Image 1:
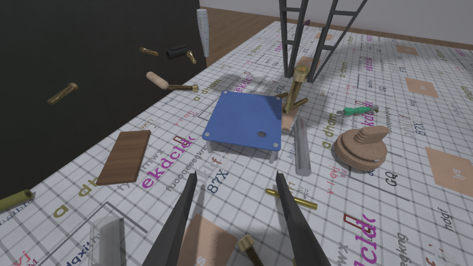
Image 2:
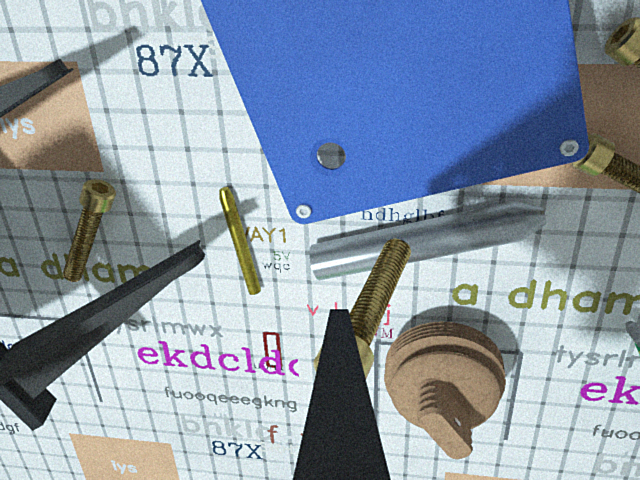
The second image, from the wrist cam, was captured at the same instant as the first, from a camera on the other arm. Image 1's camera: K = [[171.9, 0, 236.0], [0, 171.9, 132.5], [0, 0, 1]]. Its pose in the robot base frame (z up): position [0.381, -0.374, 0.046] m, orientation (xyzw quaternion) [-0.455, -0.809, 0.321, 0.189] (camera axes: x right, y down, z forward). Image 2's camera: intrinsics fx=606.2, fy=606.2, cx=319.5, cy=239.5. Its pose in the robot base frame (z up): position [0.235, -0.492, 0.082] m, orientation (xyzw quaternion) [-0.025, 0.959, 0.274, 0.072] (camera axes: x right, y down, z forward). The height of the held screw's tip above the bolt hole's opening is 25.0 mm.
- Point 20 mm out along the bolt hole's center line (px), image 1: x=264, y=119
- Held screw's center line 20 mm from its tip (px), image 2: x=376, y=293
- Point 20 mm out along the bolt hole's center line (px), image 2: x=320, y=186
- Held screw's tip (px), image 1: x=287, y=108
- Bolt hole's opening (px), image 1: x=261, y=133
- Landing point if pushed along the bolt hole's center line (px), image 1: x=282, y=125
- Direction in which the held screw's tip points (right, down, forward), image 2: [0.37, -0.56, 0.74]
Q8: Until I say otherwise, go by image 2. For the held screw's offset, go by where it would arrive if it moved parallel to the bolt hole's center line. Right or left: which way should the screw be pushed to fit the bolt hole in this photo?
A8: It should be pushed to the left.
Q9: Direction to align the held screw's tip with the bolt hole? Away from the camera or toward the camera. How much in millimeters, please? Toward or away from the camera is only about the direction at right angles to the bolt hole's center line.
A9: 12.1 mm toward
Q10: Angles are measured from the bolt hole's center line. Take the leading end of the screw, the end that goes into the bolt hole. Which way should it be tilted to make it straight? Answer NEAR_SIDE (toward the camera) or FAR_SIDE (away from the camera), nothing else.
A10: FAR_SIDE
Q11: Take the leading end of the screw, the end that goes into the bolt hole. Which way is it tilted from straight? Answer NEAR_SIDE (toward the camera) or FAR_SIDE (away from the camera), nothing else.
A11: NEAR_SIDE
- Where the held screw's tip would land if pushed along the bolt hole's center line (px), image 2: x=401, y=206
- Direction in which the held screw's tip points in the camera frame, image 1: [0.03, 0.50, 0.87]
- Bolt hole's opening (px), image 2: x=330, y=157
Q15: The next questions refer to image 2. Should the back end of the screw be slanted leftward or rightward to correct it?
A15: It should be slanted rightward.
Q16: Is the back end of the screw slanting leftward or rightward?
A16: It slants leftward.
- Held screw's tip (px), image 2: x=397, y=248
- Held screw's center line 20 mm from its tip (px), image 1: x=292, y=94
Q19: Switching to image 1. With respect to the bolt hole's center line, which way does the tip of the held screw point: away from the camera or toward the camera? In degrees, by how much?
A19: 14 deg away
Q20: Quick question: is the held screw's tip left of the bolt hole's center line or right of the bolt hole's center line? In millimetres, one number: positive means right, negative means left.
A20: 20.1
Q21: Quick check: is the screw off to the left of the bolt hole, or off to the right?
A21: It's off to the right.
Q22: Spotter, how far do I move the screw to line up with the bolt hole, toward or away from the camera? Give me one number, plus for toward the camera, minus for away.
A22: +18.6 mm
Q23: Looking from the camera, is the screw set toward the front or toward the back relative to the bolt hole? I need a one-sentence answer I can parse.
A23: It is set toward the back.
